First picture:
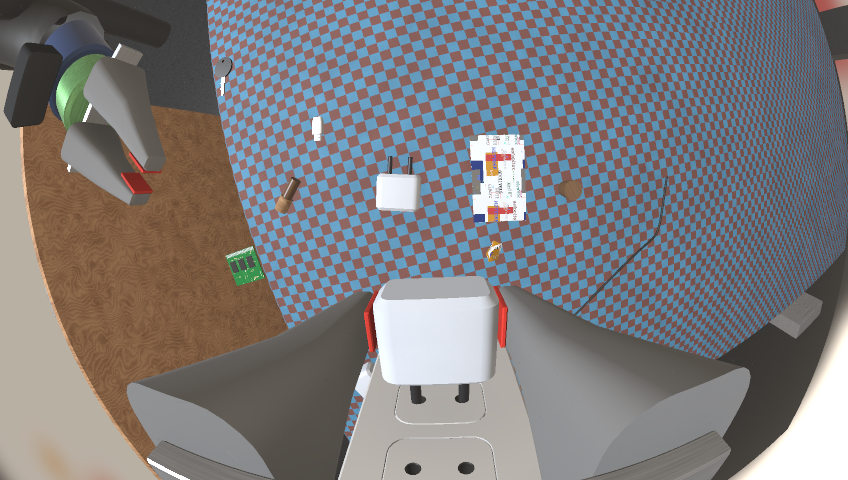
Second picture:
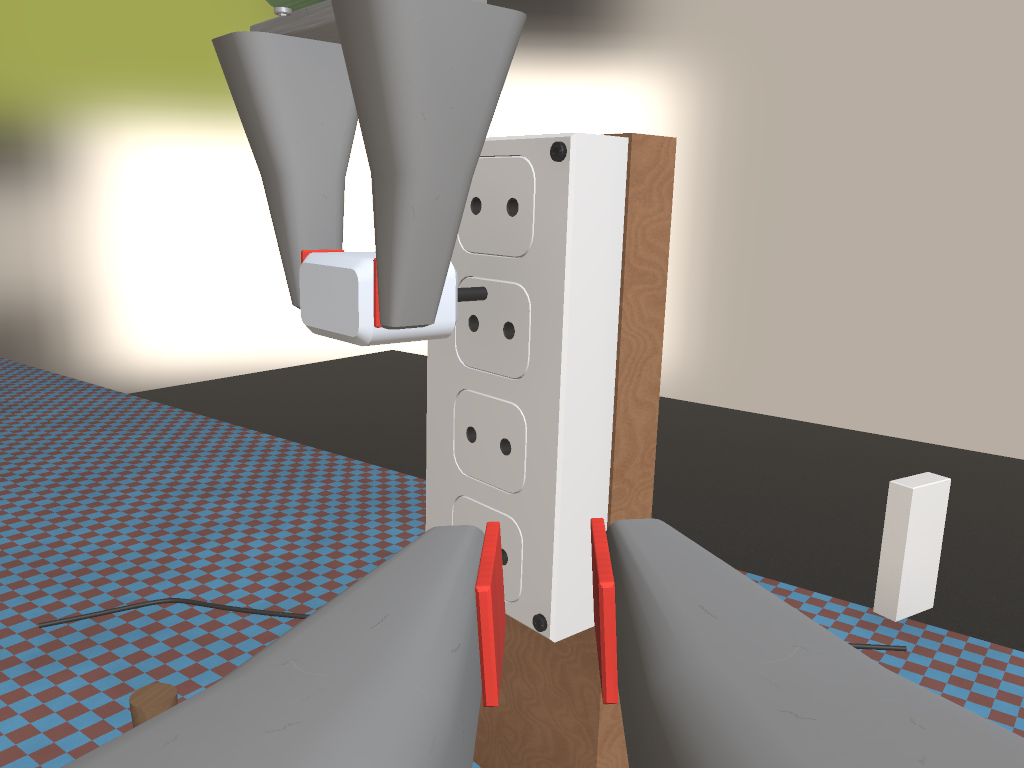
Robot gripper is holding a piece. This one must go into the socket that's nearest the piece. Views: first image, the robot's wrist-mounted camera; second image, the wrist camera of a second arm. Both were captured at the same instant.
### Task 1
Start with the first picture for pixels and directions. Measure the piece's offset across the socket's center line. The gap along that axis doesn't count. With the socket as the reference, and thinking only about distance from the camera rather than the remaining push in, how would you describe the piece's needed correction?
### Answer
Further from the camera
